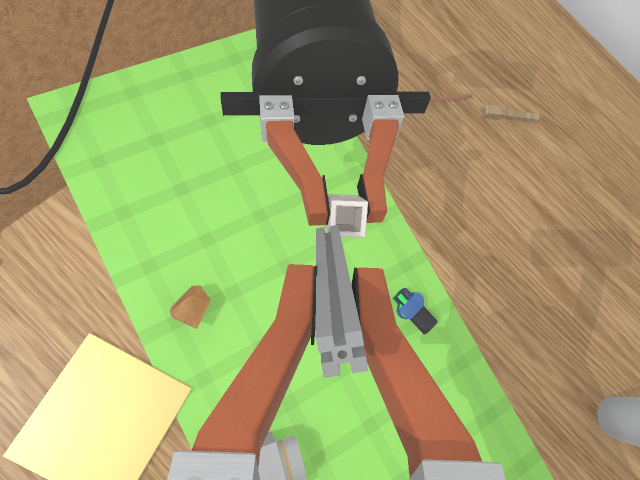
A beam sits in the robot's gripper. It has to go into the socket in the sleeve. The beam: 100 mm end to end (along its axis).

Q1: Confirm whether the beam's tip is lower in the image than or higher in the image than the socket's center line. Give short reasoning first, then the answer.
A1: Tip at (328, 237), socket at (348, 219)
Gap along the axis ≈ 1.3 mm
Pushed straight in, it lands at (328, 236)
Its miss has a component of 16.9 px toward the bottom of the picture
Scale that way ≈ 2.16 px/mm
Offset = 16.9 / 2.16 = 7.8 mm
Answer: Lower
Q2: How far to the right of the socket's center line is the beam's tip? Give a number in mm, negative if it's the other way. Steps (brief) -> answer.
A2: Tip at (328, 237), socket at (348, 219)
Gap along the axis ≈ 1.3 mm
Pushed straight in, it lands at (328, 236)
Its miss has a component of 20.1 px to the left
Scale that way ≈ 2.19 px/mm
Offset = 20.1 / 2.19 = 9.2 mm
Answer: -9.2
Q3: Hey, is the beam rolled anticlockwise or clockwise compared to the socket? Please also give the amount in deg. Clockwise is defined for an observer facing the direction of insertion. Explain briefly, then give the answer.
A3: Across its tip, its midline runs from (318, 239) to (339, 235)
Matched to the socket, that would run from (317, 236) to (339, 237)
So it's rolled about 13° anticlockwise
Answer: 13° anticlockwise
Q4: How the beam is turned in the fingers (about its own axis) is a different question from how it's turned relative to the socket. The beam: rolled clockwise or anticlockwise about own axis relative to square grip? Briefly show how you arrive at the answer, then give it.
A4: Across its tip, its midline runs from (318, 239) to (339, 235)
Square in the fingers, that would run from (317, 236) to (339, 237)
So it's rolled about 13° anticlockwise
Answer: Anticlockwise
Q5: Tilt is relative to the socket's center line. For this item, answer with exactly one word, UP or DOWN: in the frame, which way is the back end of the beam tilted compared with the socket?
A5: DOWN
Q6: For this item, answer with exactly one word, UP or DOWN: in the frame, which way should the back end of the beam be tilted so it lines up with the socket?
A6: UP
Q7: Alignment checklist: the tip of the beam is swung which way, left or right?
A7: right
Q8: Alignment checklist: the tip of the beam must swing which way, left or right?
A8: left
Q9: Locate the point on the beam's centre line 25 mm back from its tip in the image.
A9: (330, 253)
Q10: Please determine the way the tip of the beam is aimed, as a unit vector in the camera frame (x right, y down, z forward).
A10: [-0.01, -0.26, 0.96]
